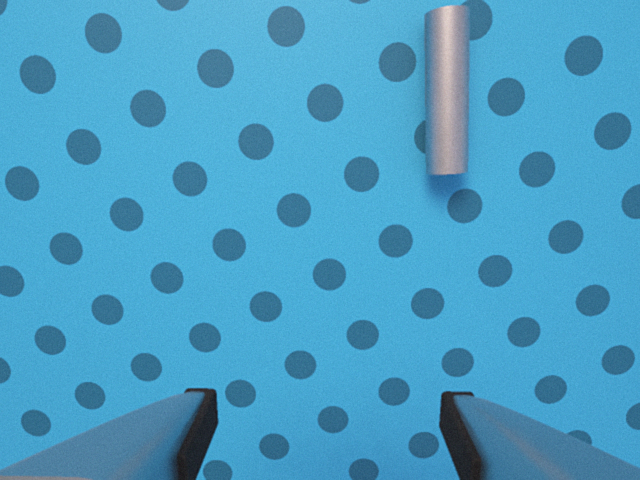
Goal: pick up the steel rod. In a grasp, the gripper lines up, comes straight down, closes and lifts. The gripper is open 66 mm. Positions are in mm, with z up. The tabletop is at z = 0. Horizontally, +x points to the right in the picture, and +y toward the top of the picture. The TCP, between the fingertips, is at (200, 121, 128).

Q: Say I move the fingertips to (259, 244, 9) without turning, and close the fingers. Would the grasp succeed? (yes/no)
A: yes

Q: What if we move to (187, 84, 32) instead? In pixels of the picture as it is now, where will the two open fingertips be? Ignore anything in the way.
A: (243, 360) and (365, 361)

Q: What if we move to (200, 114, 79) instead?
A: (249, 349) and (408, 350)
